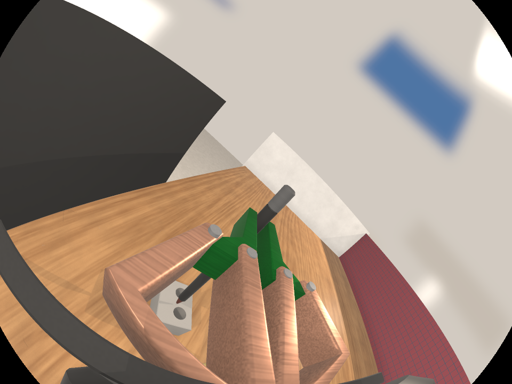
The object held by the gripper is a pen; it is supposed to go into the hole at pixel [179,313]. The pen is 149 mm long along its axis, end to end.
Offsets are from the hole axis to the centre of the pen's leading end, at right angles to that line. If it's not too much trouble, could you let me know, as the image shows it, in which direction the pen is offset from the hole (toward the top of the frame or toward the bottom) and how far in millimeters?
Toward the top of the frame, 9 mm
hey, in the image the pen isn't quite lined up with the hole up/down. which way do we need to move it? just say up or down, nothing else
down
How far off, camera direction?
2 mm too far from the camera.
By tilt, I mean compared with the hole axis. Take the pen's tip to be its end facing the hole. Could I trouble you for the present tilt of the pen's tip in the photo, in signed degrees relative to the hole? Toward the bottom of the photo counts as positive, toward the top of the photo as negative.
+2°
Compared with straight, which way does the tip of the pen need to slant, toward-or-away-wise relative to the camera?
Toward the camera
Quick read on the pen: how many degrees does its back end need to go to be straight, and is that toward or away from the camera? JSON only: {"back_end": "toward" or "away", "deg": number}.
{"back_end": "away", "deg": 2}
